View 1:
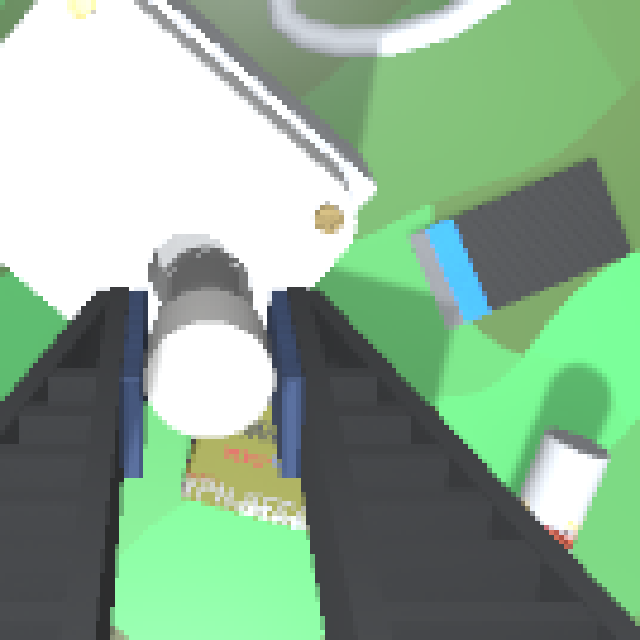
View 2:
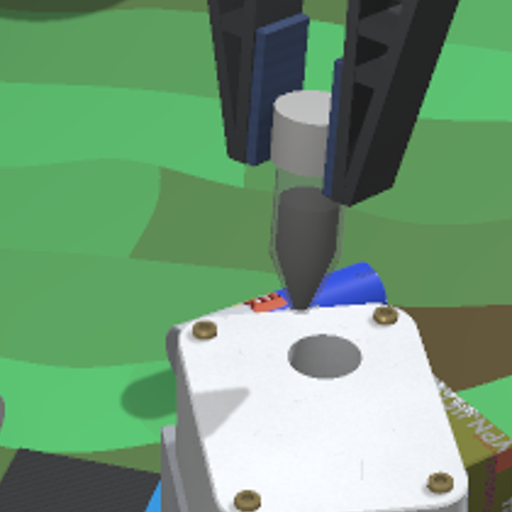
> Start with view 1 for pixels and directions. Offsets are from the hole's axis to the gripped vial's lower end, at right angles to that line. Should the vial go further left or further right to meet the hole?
left
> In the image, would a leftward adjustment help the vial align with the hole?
Yes
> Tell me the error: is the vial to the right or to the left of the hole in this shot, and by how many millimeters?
To the right, 2.6 millimeters
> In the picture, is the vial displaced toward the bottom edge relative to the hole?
No
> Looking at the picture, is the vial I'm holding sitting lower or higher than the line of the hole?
higher
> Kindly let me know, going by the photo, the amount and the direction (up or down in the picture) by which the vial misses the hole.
Up, 4.7 mm
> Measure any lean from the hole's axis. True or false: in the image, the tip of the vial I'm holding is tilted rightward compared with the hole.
False
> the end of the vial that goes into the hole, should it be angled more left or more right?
right
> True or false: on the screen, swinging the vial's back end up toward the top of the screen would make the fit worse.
False
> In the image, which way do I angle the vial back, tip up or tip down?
Tip down
